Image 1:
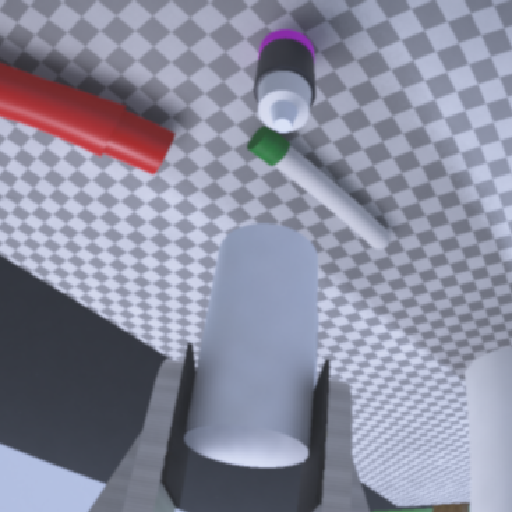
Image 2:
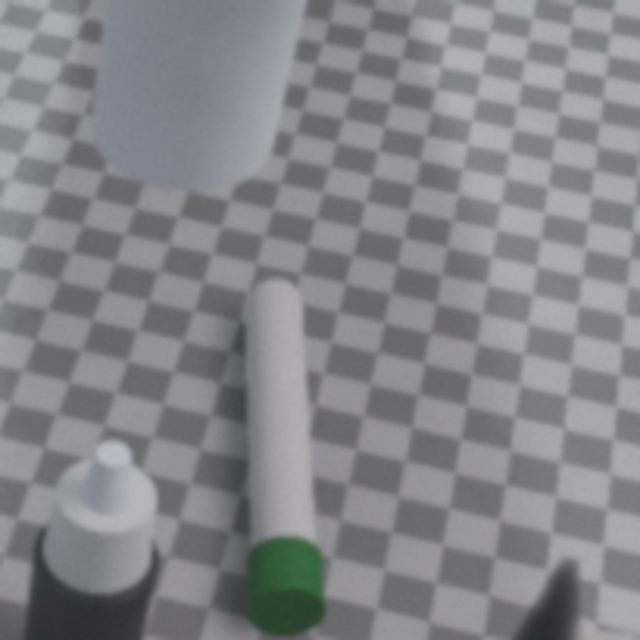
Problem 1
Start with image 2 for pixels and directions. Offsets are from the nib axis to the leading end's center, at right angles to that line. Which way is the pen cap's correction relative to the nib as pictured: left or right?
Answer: Left
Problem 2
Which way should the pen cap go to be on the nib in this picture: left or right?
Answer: left
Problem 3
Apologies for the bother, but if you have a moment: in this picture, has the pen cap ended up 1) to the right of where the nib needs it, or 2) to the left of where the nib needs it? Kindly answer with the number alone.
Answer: 1
